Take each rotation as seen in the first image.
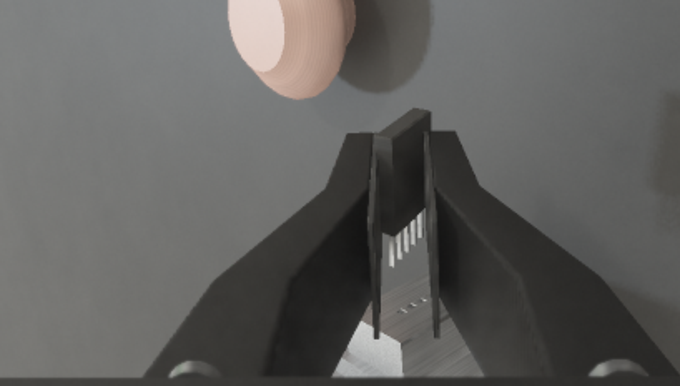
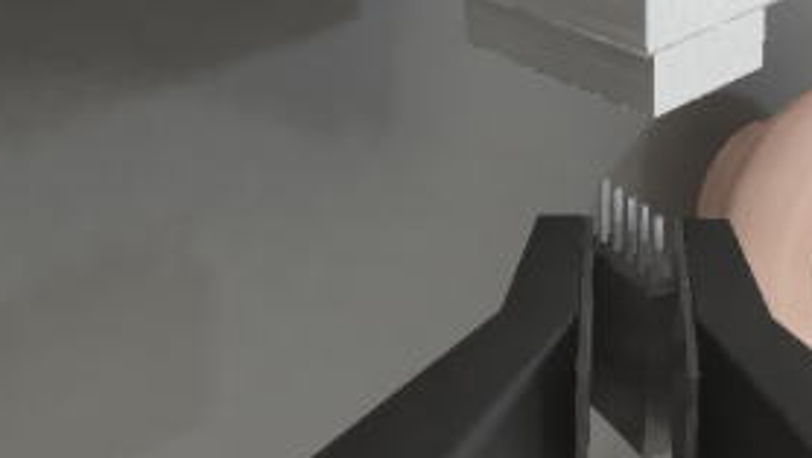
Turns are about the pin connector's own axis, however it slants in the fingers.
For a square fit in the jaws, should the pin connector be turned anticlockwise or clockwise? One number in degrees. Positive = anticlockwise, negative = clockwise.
30
